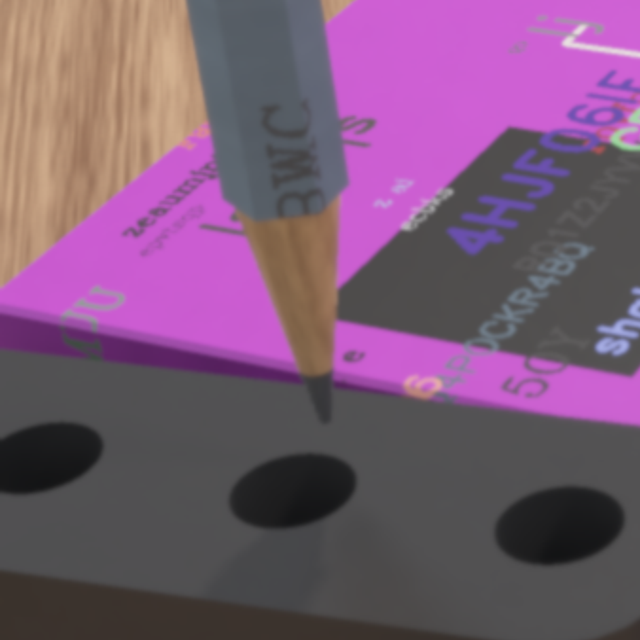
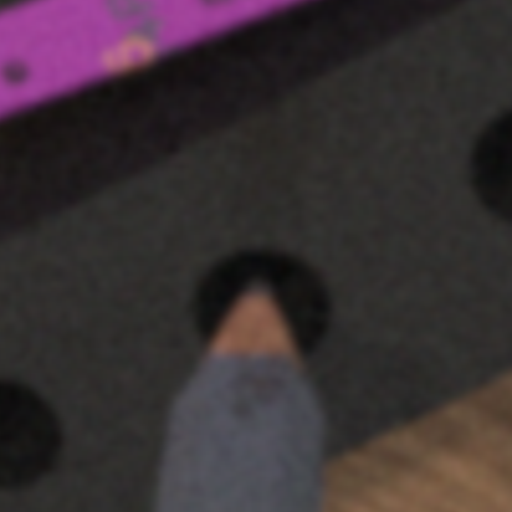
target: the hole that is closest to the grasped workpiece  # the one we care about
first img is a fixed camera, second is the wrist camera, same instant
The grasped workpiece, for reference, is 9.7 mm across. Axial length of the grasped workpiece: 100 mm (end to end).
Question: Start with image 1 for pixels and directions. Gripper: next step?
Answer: Tilt the grasped workpiece's tail end 3° left, pivoting on its leading end. Move the grasped workpiece 4 mm left and 2 mm closer to the camera. Then push it straight in.
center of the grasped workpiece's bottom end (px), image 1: [325, 420]
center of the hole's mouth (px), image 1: [293, 490]
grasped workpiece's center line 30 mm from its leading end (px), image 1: [268, 86]
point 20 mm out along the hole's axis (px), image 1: [242, 282]
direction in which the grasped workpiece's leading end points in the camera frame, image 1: [0.02, 0.83, 0.56]
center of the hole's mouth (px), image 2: [261, 309]
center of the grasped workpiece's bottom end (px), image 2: [258, 286]
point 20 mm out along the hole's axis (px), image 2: [250, 437]
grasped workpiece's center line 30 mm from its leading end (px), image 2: [242, 473]
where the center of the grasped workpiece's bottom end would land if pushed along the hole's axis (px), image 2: [261, 259]
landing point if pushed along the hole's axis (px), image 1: [335, 467]
